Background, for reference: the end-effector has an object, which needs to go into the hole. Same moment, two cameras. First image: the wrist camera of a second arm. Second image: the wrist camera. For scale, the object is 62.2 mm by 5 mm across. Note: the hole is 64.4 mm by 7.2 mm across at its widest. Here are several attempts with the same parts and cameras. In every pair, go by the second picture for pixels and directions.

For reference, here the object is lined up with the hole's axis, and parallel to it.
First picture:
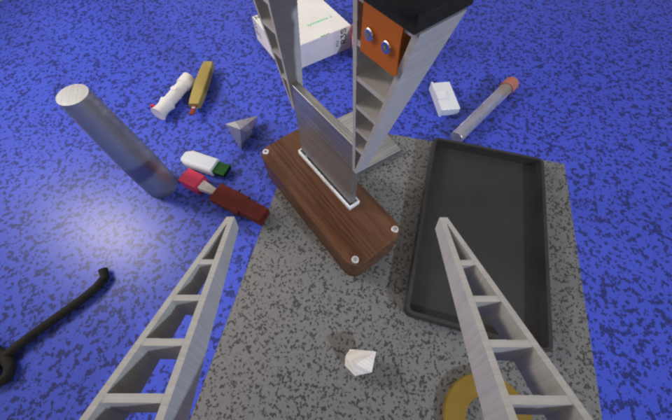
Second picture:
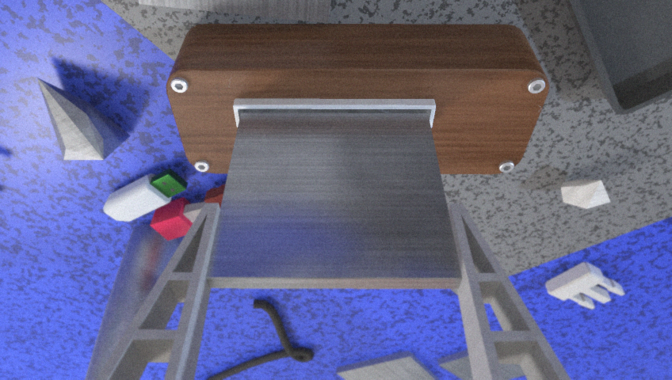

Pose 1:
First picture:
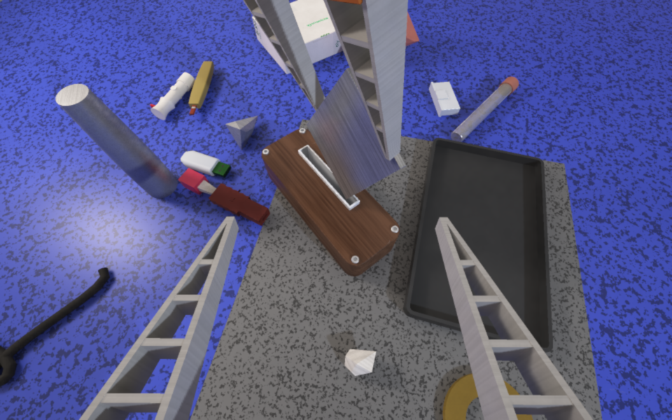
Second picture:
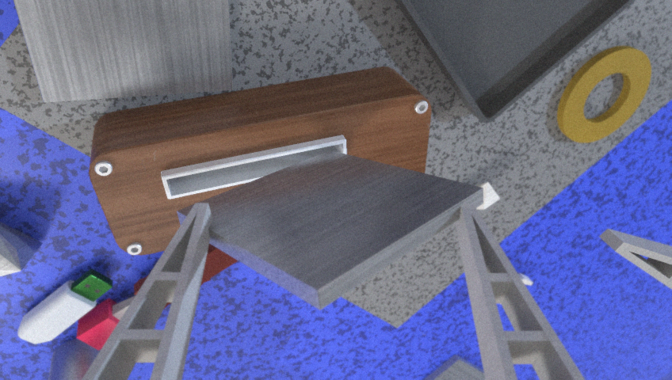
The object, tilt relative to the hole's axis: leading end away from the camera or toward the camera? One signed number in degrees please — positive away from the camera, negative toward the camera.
9
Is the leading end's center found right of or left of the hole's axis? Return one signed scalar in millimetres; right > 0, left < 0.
-1
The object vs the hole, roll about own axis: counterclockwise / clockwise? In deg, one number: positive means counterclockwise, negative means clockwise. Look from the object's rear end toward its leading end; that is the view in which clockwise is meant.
-3
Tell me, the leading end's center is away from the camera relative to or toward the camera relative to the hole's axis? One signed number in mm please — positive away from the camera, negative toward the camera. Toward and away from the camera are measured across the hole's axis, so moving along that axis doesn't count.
-3
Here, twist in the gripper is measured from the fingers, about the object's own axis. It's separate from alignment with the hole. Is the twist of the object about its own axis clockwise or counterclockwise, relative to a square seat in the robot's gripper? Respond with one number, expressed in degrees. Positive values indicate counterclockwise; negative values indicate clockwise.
8
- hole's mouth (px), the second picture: (259, 168)
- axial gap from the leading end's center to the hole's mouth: 13 mm

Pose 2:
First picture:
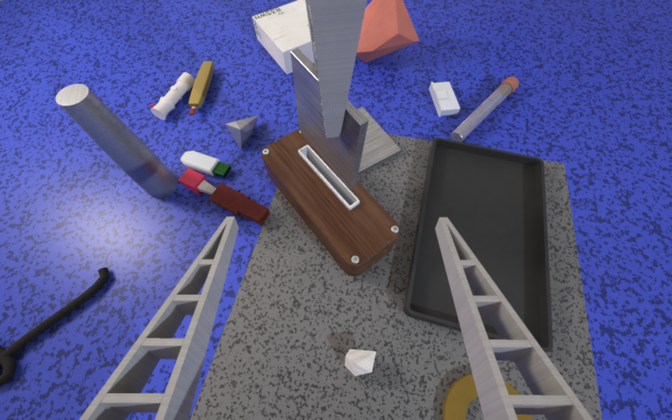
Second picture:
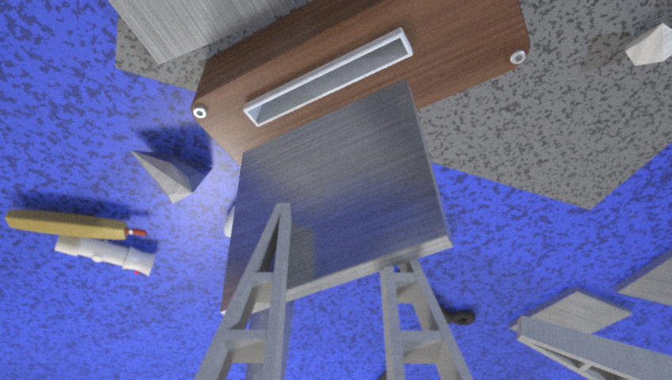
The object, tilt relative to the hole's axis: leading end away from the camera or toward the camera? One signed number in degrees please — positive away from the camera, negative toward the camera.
2
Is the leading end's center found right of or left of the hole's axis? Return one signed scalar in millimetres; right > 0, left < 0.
0
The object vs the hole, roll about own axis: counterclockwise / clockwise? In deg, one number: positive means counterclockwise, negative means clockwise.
-2
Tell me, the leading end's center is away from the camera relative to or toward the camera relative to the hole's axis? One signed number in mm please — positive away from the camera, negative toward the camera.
0
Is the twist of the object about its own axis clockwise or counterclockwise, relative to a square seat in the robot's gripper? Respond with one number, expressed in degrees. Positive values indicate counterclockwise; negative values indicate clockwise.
28
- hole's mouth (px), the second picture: (323, 84)
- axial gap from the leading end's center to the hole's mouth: 22 mm

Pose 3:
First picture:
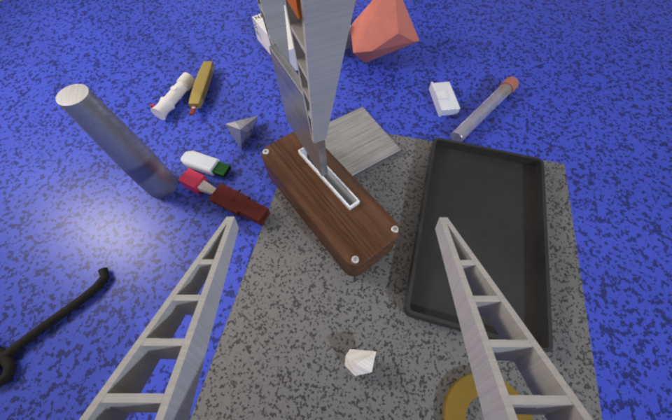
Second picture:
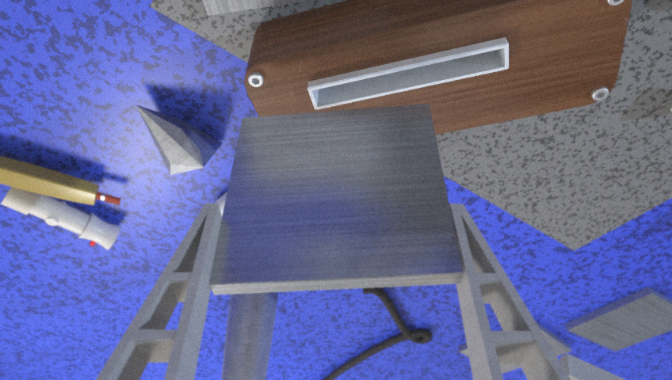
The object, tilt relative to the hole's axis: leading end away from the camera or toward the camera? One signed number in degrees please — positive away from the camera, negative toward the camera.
-1
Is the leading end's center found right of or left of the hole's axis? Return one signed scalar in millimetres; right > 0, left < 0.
-25
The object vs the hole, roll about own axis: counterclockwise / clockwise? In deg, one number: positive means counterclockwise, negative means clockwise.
-9
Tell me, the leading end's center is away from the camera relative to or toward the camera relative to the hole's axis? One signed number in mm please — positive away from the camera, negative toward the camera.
5
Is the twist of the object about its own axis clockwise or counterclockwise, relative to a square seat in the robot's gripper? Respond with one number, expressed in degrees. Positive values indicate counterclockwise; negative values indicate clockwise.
6
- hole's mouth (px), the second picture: (406, 79)
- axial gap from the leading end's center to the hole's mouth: 11 mm

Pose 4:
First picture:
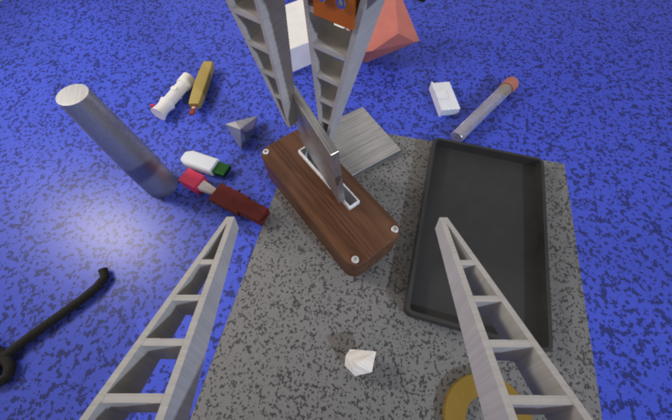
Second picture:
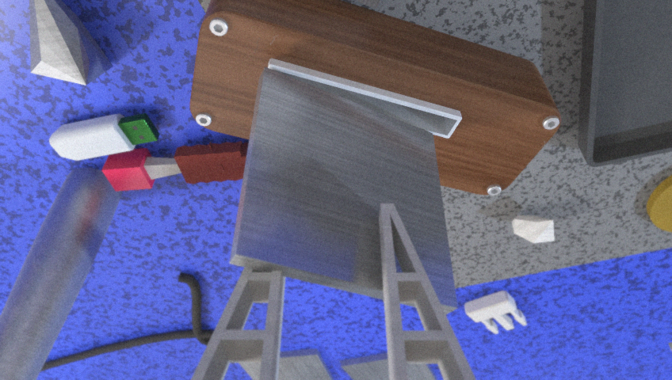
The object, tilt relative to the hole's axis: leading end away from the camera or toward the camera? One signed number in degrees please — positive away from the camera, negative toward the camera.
-6
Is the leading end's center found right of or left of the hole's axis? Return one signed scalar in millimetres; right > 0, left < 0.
-5
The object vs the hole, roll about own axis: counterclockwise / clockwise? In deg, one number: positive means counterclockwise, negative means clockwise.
-9
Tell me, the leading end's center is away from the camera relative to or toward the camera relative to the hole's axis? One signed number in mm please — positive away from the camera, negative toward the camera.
-1
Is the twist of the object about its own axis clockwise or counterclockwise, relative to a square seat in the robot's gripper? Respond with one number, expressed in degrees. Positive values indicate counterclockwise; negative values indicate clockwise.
-27
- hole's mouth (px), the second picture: (365, 104)
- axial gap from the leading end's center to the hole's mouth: 2 mm

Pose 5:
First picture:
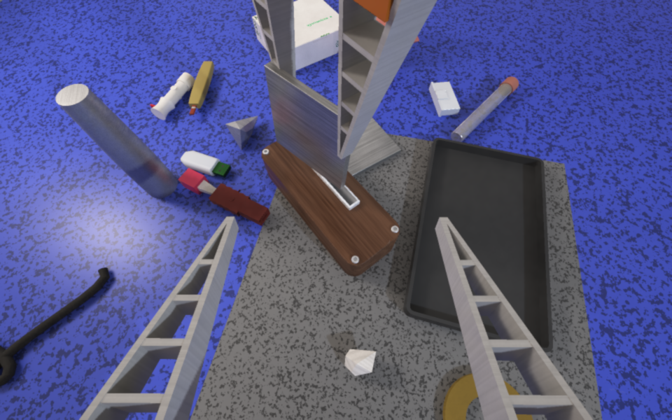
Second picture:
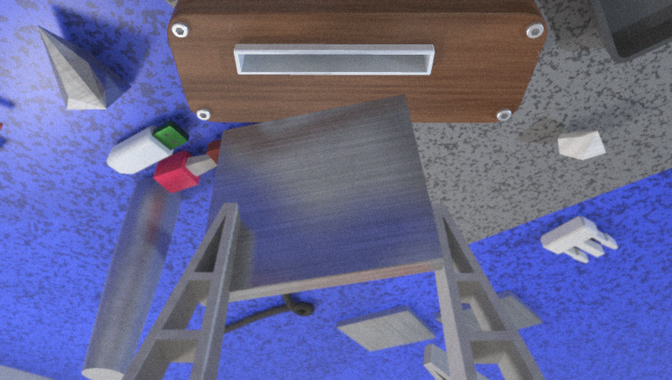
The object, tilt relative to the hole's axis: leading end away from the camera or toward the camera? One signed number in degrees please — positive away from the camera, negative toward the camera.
3
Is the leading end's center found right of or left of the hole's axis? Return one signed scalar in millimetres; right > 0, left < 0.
-7
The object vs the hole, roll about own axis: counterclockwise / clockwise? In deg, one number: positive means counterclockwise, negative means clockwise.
12
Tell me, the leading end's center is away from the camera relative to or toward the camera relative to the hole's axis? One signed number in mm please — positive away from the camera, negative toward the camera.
11
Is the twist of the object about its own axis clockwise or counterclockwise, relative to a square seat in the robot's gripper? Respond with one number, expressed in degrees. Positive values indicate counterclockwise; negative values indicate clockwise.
12
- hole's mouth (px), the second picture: (334, 63)
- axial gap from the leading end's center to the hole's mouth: 16 mm
